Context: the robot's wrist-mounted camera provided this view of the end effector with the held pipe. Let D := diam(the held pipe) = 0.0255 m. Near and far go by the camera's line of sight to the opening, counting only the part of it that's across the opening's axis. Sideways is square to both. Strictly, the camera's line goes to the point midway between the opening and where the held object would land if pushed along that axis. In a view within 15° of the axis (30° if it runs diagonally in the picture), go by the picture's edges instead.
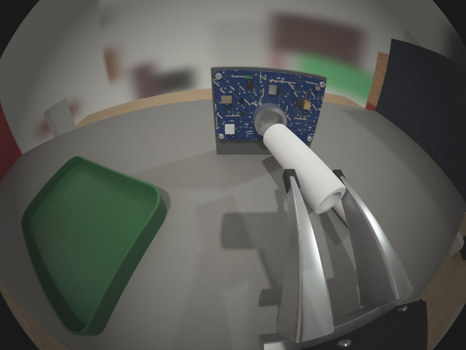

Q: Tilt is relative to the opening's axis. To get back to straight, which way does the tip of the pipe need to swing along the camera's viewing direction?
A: Away from the camera
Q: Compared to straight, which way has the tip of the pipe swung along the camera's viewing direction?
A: Toward the camera
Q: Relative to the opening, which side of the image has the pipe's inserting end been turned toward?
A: Left
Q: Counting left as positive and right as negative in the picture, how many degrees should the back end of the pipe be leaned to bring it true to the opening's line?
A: 15.3°
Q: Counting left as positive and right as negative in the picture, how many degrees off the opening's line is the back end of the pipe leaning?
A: -15.3°
